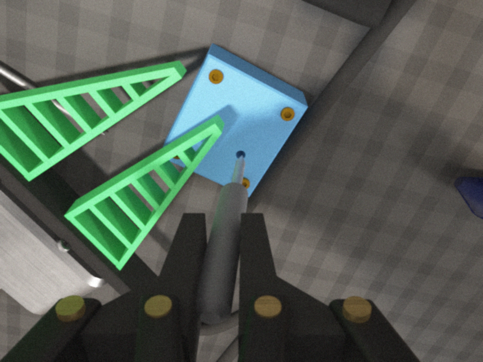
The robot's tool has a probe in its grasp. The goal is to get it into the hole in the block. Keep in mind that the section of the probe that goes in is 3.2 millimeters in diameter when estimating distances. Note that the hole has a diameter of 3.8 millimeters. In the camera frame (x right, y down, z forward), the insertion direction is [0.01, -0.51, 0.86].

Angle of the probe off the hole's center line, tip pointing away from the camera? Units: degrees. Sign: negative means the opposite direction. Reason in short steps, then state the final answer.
Tip at (241, 156)
50 mm back along its center line: (221, 261)
If it were straight, that would be at (239, 258)
The difference has a component of 4.3 px further from the camera
At about 3.35 px/mm, that's 4.3 / 3.35 = 1.3 mm
Its back end leans asin(1.3 / 50) = 1° that way, so its tip points nearer to the camera
Answer: -1

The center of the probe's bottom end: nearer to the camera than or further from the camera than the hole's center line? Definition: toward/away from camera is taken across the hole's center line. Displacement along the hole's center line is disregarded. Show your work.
Tip at (241, 156), hole at (240, 154)
Gap along the axis ≈ 22.0 mm
Pushed straight in, it lands at (242, 128)
Its miss has a component of 26.1 px nearer to the camera
Scale that way ≈ 2.38 px/mm
Offset = 26.1 / 2.38 = 11.0 mm
Answer: nearer

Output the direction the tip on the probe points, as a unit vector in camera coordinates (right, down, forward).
[0.10, -0.53, 0.84]
